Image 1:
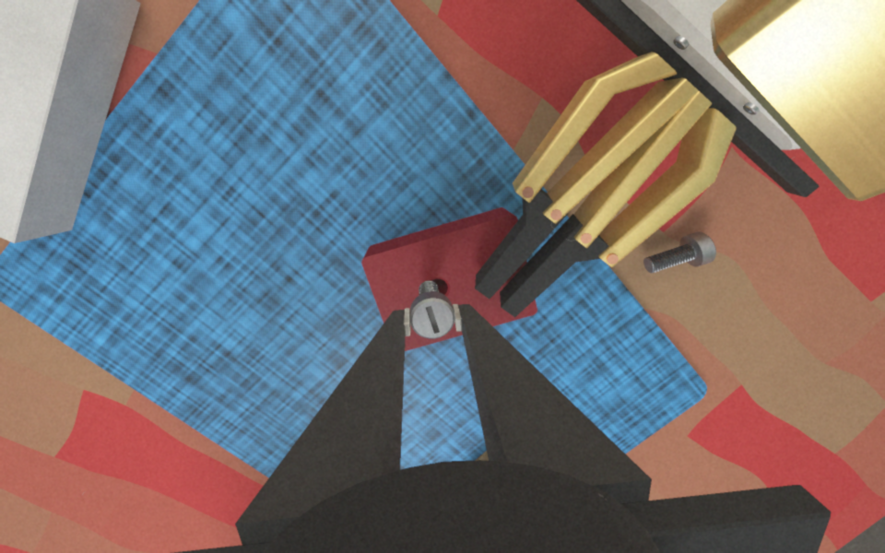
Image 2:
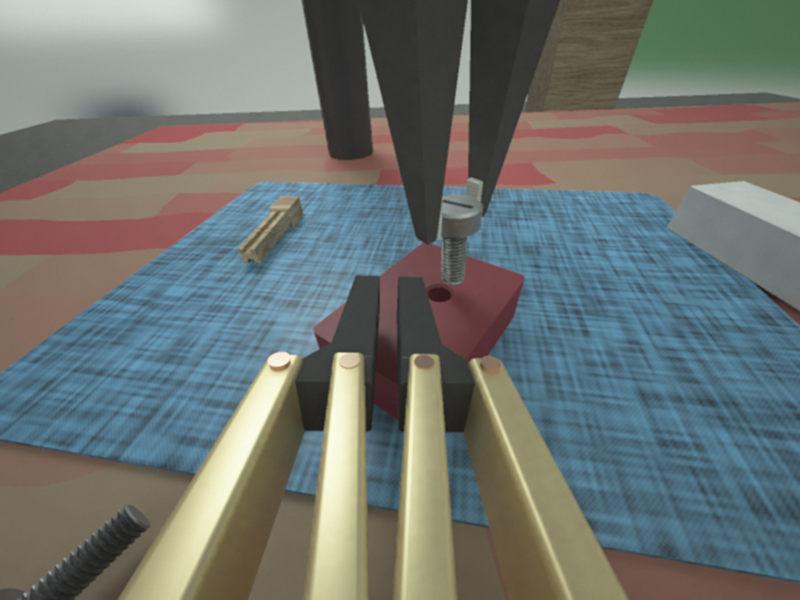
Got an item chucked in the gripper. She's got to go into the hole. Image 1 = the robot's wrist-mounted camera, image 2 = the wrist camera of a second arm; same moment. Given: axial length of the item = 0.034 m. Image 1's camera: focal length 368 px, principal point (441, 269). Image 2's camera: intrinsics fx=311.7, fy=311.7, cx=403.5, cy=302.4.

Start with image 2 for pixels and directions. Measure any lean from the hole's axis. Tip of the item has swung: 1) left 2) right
2

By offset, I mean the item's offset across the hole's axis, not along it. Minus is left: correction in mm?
-5 mm

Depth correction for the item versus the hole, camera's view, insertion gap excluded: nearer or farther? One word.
nearer

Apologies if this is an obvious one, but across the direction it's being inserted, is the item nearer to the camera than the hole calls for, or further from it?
further
